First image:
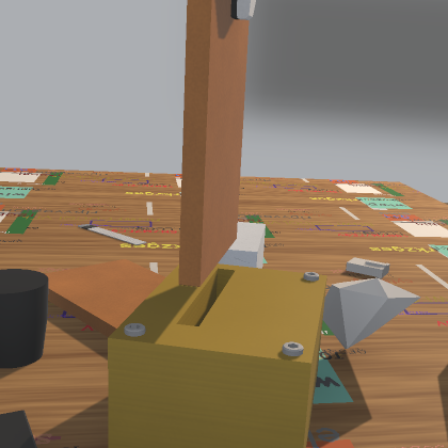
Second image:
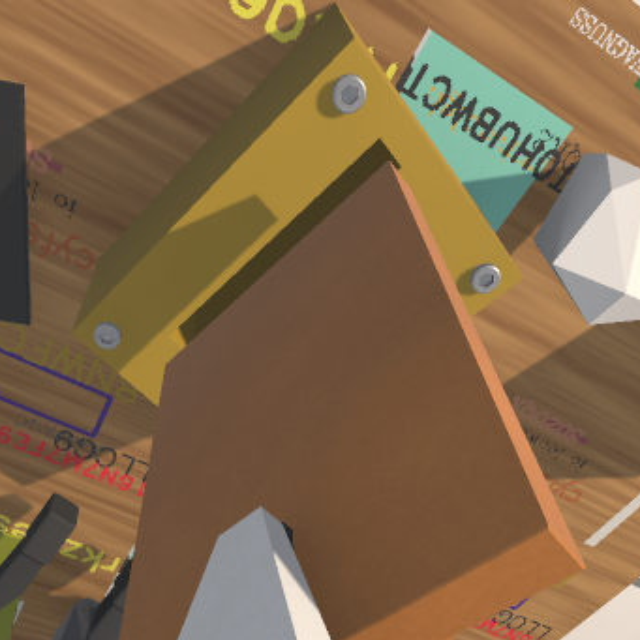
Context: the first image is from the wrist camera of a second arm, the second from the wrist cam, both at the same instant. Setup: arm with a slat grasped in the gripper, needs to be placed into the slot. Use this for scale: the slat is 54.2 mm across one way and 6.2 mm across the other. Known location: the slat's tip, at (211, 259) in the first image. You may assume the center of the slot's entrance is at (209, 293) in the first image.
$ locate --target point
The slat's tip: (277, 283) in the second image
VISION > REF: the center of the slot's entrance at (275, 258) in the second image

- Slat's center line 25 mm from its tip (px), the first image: (214, 181)
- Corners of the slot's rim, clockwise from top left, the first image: (217, 268), (235, 270), (198, 326), (176, 323)
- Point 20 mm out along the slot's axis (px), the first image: (212, 234)
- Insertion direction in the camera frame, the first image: [-0.07, 0.96, 0.28]
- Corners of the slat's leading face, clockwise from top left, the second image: (165, 364), (388, 159), (410, 188), (188, 384)
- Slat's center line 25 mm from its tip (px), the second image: (281, 350)
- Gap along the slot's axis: 11.8 mm
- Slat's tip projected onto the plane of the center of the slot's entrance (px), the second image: (276, 258)
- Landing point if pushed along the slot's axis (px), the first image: (209, 293)

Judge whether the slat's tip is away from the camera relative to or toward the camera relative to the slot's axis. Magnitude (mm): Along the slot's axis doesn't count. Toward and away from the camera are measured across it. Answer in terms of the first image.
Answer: 0.1 mm away
